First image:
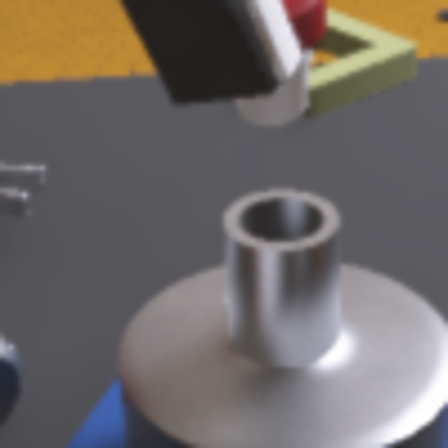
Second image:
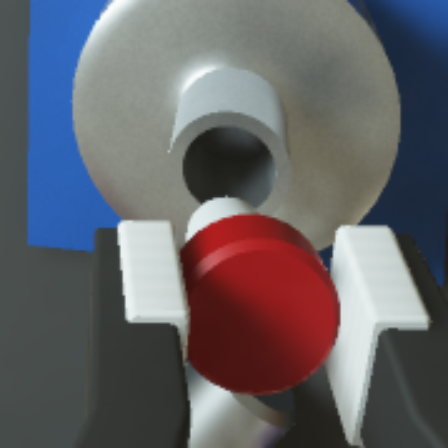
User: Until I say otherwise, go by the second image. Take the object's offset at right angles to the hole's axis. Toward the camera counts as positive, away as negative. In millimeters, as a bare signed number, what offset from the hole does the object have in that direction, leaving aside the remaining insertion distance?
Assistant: -0.7
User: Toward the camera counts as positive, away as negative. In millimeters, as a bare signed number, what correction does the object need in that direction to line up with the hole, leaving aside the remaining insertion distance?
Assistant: 0.7
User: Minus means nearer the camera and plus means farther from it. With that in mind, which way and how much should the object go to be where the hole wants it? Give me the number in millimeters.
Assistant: -0.7 mm
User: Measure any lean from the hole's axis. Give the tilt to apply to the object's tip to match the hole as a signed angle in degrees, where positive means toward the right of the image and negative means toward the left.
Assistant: +11.4°
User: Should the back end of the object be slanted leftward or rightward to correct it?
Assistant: It should be slanted leftward.
